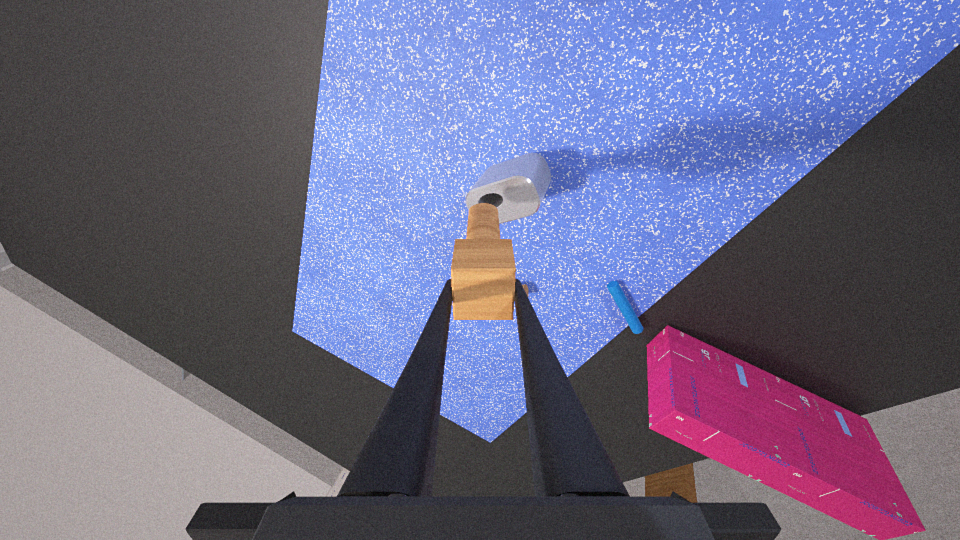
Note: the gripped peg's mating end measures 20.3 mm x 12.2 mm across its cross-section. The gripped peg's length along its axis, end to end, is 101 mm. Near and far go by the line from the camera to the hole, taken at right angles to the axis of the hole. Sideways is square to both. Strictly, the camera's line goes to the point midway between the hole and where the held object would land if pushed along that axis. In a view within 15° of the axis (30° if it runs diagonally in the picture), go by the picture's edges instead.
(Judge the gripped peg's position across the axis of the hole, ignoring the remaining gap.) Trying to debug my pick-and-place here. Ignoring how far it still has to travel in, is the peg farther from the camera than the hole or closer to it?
Closer
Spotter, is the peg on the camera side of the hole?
Yes
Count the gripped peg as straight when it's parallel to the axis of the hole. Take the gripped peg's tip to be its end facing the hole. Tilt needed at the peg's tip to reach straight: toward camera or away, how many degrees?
Toward, 15°
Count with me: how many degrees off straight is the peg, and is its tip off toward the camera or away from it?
15 degrees, away from the camera.
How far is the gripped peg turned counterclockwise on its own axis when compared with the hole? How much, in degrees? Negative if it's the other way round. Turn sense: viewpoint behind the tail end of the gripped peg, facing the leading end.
-24
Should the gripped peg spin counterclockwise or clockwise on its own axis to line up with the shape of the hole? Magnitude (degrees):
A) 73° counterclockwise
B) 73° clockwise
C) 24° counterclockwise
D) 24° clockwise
C
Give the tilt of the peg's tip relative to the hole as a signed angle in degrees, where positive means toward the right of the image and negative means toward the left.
-12°
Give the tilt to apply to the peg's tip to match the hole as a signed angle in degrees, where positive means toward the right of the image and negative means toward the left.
+12°
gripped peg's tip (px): [483, 211]
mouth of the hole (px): [490, 201]
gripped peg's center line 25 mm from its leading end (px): [483, 226]
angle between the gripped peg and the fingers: 0°
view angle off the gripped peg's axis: 22°
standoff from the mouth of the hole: 25 mm
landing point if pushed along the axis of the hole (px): [493, 195]
